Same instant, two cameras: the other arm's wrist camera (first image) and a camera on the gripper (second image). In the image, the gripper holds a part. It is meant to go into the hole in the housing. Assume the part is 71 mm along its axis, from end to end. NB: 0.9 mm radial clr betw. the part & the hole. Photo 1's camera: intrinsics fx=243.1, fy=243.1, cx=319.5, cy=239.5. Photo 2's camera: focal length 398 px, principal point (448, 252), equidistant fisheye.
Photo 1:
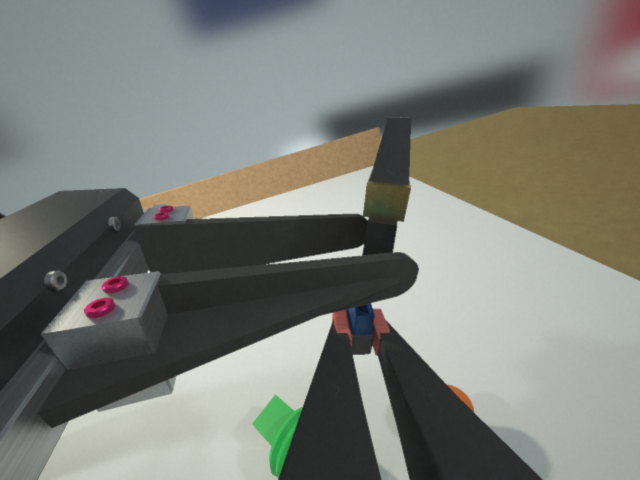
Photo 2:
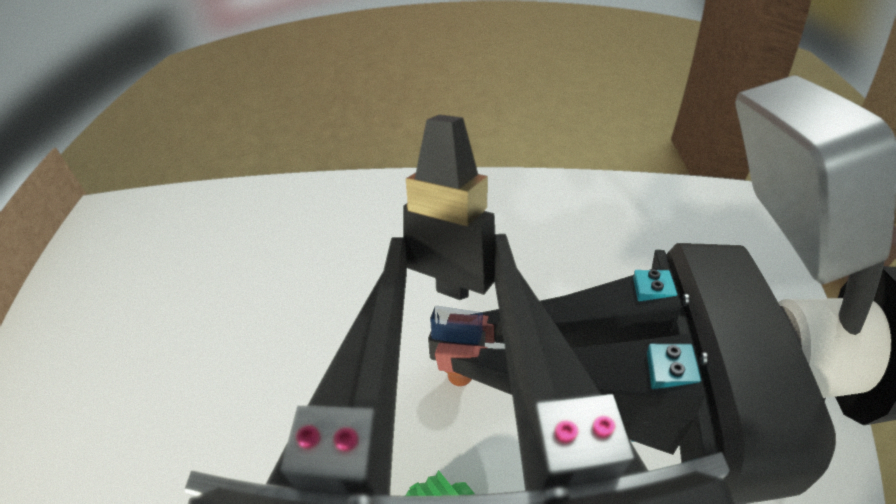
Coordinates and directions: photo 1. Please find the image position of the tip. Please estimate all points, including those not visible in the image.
(371, 283)
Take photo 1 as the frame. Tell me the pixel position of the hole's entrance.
(361, 300)
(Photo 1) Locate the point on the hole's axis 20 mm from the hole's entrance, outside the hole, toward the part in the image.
(366, 265)
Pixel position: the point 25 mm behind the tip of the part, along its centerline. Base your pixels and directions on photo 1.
(379, 237)
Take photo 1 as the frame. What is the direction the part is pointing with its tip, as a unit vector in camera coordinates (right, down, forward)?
[-0.03, 0.88, 0.48]
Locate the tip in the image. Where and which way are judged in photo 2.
(450, 293)
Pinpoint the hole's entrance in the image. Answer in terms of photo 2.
(456, 315)
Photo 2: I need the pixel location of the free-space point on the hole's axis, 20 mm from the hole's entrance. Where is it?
(455, 276)
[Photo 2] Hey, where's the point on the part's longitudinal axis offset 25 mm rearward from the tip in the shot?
(448, 241)
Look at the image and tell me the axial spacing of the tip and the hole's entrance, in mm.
7
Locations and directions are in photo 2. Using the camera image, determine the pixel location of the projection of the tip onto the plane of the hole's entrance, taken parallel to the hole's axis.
(450, 306)
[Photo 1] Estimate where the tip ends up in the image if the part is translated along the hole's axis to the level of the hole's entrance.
(369, 295)
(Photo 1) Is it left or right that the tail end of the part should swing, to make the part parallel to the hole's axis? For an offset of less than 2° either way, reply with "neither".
neither
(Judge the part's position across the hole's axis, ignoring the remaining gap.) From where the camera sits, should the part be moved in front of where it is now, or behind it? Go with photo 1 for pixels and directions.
in front
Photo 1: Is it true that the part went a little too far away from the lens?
Yes
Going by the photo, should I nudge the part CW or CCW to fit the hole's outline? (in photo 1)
Nudge it 17° CCW.
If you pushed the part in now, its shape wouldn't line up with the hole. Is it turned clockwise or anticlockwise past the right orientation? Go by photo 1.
It's turned clockwise past it.
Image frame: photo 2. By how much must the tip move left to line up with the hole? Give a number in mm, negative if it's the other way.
-2
